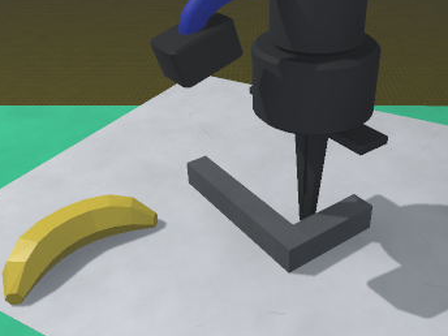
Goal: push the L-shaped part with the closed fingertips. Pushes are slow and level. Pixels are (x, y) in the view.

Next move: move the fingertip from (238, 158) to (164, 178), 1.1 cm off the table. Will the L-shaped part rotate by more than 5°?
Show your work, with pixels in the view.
In the view, it goes mostly left.
The center of mass is at (269, 213).
The push's line passes above the center of mass.
Pushing left, above the center of mass, turns it counterclockwise.
Answer: Yes
